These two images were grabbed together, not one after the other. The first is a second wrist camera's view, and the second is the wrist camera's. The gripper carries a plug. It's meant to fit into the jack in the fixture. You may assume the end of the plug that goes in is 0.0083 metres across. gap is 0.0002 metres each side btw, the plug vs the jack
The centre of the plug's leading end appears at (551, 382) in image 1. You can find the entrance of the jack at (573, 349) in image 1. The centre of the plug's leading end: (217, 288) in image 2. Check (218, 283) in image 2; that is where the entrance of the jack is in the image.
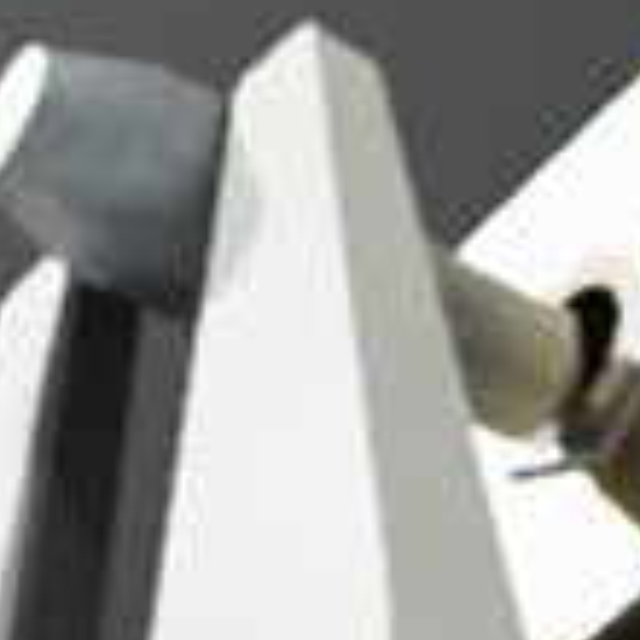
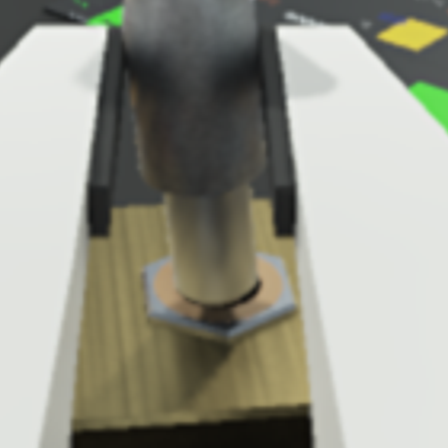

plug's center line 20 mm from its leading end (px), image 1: (263, 241)
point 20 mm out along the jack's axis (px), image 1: (311, 189)
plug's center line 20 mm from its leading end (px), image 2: (197, 106)
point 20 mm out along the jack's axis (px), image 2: (219, 105)
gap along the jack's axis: 2 mm
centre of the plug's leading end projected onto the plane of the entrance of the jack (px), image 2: (217, 303)
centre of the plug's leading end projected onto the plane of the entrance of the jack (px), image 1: (573, 395)

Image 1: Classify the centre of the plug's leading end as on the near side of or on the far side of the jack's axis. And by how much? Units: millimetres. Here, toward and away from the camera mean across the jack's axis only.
near side, 2 mm

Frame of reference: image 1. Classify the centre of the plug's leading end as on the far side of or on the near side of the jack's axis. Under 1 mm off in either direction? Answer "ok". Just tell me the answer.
near side

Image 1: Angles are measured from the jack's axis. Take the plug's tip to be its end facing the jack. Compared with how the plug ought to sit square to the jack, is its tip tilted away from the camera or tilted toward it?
Toward it

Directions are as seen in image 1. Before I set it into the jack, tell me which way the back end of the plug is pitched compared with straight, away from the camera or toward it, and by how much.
Away from the camera by 4°

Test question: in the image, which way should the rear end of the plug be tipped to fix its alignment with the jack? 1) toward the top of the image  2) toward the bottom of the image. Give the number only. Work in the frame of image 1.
1

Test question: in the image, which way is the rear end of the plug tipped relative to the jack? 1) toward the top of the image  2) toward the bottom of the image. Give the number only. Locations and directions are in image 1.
2

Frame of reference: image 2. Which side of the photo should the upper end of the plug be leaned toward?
The right.

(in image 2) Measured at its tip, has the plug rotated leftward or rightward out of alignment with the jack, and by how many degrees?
Rightward, 6°
